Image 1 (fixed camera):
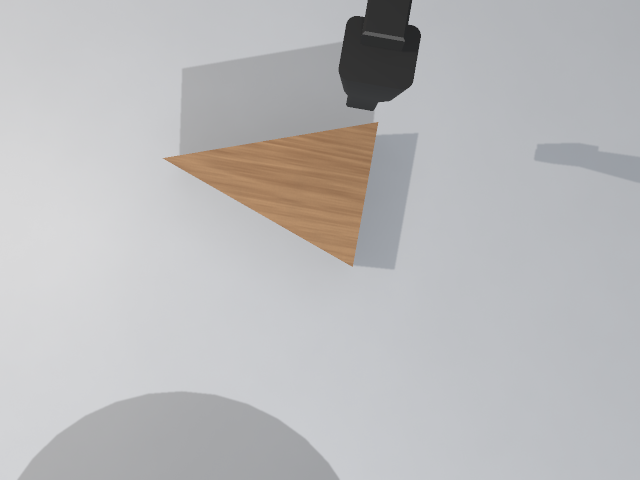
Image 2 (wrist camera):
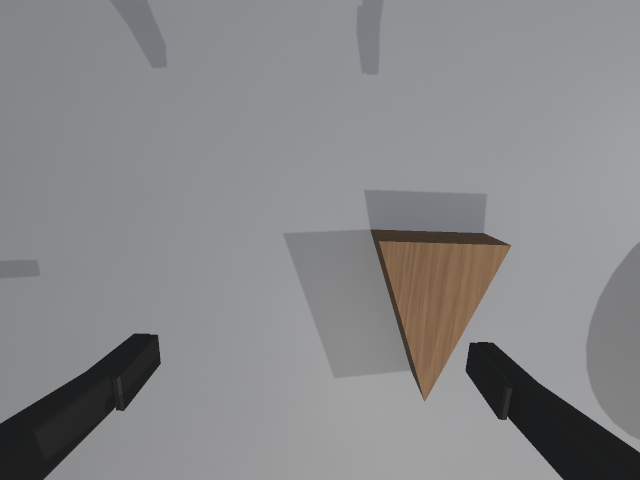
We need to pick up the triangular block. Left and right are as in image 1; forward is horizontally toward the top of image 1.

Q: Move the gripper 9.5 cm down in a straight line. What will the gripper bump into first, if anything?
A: The triangular block
